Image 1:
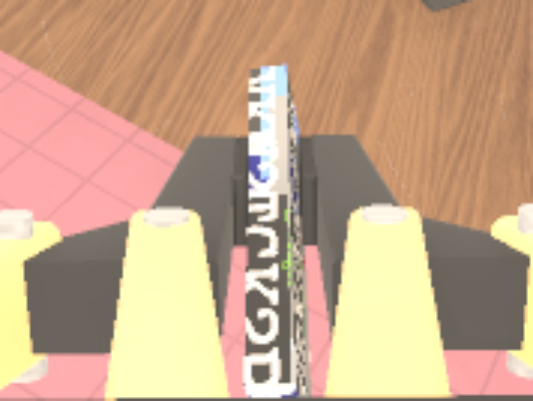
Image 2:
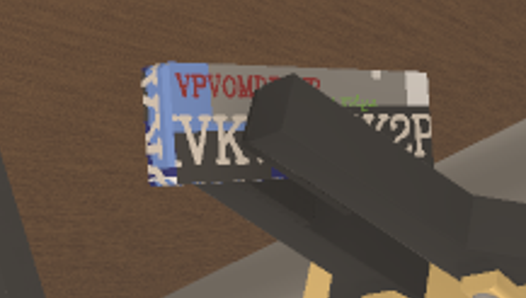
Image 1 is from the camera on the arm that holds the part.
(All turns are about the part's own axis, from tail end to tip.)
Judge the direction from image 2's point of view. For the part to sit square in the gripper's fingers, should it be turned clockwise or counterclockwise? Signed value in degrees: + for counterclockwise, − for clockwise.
9
